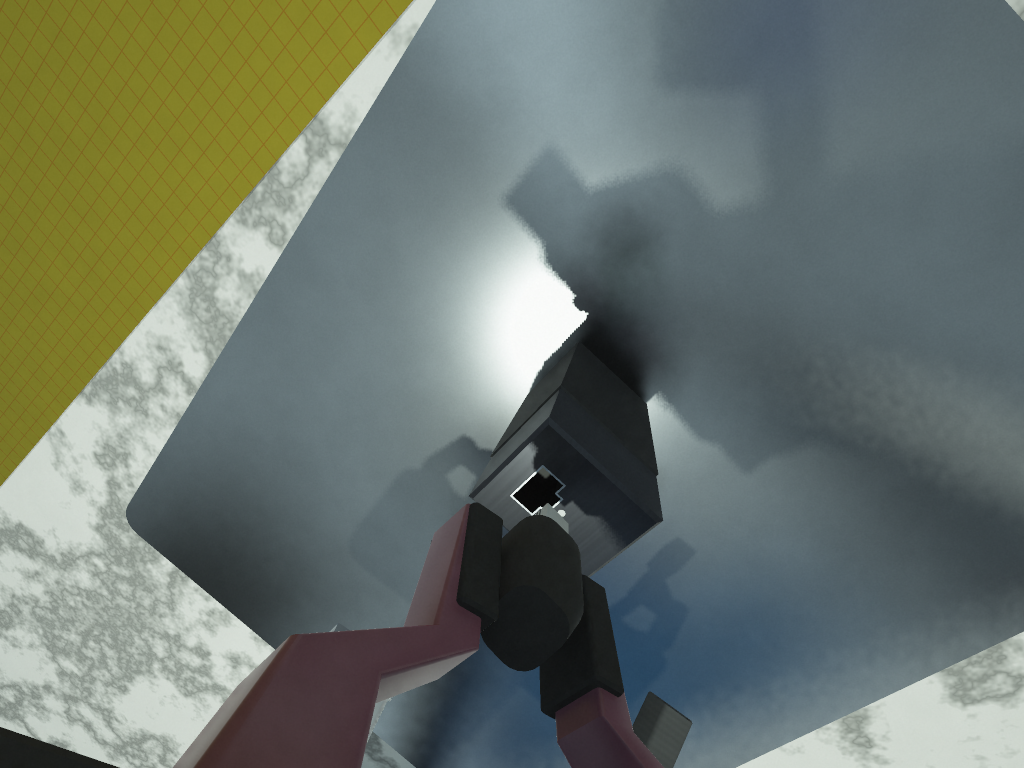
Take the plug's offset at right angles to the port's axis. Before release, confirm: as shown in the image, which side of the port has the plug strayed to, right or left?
Right
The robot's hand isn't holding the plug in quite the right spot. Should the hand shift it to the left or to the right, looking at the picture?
It should shift it to the left.
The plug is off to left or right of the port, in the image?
Right
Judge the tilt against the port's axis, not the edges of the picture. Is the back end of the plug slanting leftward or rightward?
It slants rightward.
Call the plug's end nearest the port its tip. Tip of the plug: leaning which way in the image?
Left
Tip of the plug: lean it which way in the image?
Right
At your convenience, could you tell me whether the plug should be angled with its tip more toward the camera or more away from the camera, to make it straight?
Toward
